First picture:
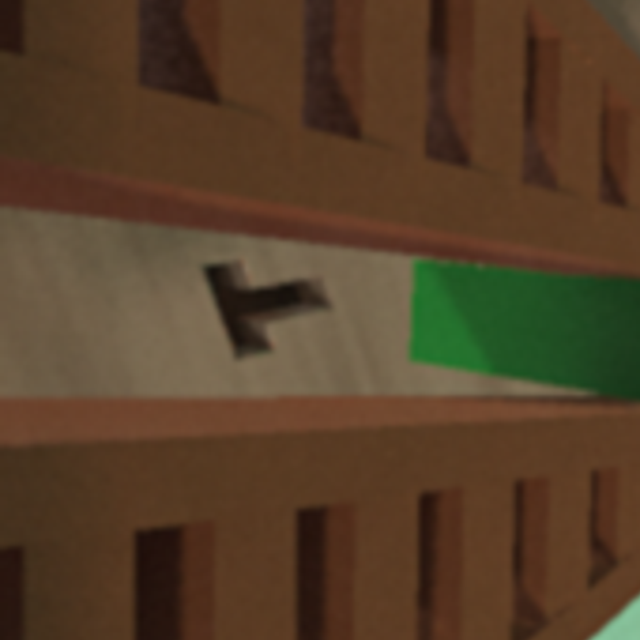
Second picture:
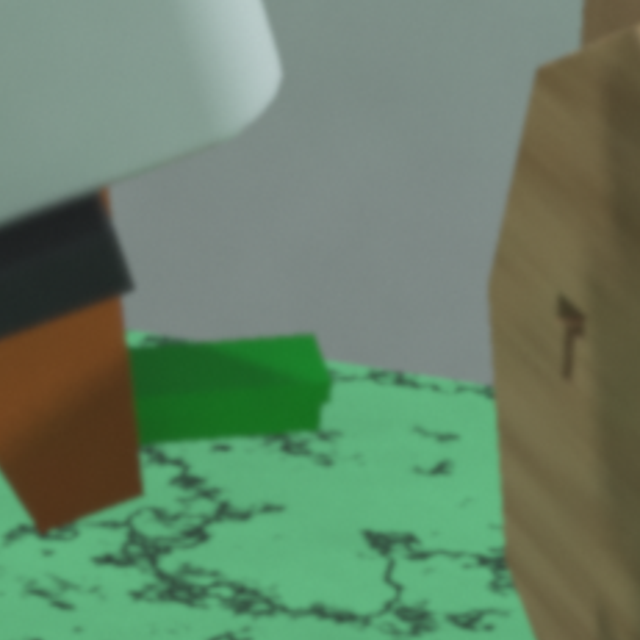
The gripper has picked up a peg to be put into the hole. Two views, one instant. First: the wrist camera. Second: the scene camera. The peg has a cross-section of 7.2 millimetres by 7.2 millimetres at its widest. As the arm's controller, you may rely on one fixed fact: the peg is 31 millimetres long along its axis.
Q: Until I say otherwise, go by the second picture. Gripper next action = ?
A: Tilt the peg's back end 3° toward the viewer, pivoting on its tip. Turn it 18° anticlockwise, as seen from its back end. Shift the peg 3 mm toward the top of the picture and 2 mm toward the viewer. Then push it straight in.
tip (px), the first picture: (464, 313)
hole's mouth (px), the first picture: (275, 302)
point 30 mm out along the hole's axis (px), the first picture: (458, 319)
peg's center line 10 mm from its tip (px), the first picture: (545, 324)
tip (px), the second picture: (320, 390)
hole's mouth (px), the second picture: (568, 343)
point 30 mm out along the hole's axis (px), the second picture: (246, 358)
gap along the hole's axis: 23 mm
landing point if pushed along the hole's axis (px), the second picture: (563, 378)
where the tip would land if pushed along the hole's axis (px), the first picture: (328, 302)
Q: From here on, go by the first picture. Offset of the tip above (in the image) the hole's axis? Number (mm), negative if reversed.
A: 0
